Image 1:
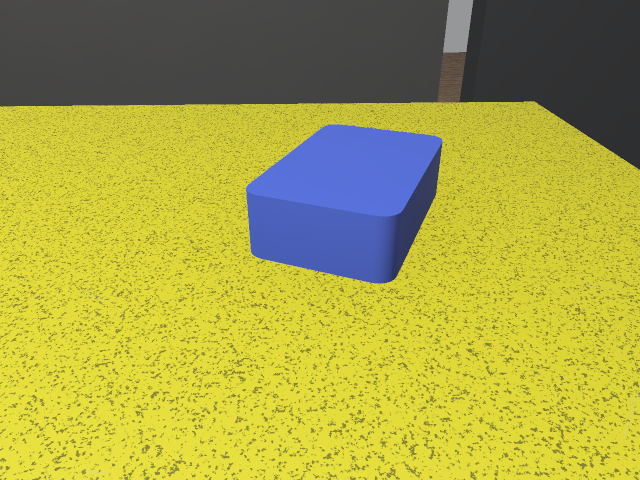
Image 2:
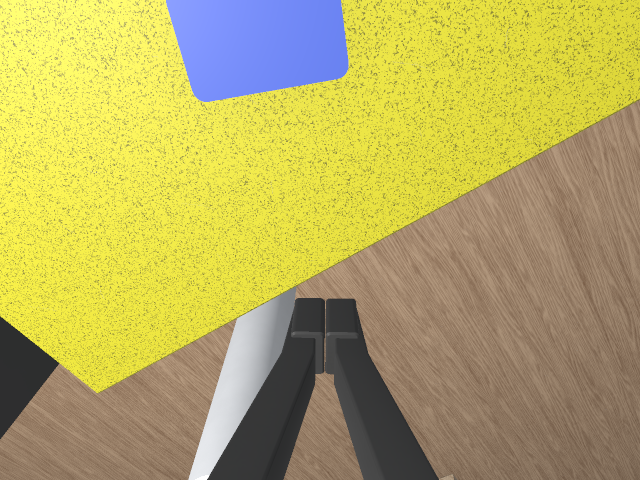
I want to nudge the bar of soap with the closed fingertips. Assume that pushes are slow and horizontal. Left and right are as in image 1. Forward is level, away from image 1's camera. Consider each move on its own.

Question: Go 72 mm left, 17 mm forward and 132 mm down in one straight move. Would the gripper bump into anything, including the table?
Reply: No.

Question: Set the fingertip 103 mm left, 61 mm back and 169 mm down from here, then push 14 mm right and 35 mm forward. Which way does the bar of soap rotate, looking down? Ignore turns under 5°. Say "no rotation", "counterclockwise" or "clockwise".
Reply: no rotation

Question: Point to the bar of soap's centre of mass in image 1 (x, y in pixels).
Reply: [354, 190]

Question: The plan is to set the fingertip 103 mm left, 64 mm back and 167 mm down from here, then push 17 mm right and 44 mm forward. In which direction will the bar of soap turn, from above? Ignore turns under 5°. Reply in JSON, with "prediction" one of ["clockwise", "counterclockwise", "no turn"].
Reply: {"prediction": "no turn"}

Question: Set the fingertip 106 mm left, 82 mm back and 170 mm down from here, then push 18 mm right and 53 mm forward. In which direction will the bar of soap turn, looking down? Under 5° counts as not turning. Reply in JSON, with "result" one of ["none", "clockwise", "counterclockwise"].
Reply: {"result": "none"}
